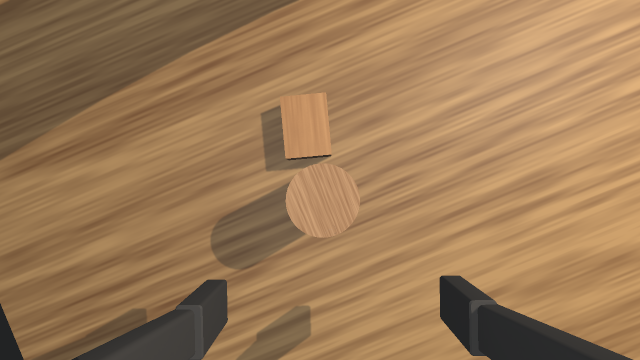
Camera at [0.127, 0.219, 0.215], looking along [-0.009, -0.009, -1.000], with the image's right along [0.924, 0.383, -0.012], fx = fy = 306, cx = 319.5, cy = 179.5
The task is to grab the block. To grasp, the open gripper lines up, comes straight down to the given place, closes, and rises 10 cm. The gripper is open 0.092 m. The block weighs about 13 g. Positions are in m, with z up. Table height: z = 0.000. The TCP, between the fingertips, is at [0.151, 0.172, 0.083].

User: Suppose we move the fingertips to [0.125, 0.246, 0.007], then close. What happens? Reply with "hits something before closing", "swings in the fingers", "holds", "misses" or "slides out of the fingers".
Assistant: holds
